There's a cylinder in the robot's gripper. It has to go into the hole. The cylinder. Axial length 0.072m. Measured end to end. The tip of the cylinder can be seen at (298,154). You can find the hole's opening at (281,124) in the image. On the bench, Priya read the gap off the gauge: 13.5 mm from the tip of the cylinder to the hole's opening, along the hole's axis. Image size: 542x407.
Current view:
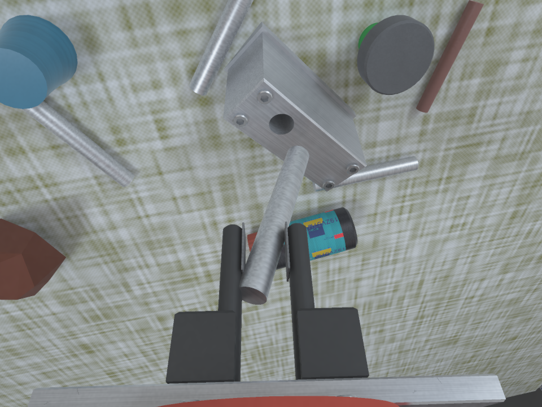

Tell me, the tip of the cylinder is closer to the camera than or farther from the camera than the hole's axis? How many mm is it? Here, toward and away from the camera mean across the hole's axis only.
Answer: farther, 7.3 mm

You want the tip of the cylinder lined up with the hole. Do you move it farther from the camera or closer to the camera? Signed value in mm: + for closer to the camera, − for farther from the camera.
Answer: +7.3

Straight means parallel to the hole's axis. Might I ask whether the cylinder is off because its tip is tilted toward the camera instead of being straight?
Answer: No

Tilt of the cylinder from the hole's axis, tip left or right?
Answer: right

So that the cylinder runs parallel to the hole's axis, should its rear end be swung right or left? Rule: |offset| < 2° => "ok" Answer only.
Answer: right
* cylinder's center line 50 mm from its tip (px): (269,240)
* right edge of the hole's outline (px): (294,123)
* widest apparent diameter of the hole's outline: 25 px
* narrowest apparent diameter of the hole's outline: 21 px
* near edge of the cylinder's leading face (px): (297,145)
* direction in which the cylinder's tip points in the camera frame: [0.25, -0.69, 0.68]
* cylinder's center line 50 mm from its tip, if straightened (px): (309,249)
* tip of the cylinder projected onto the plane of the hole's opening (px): (295,135)
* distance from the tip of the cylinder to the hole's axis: 9.5 mm
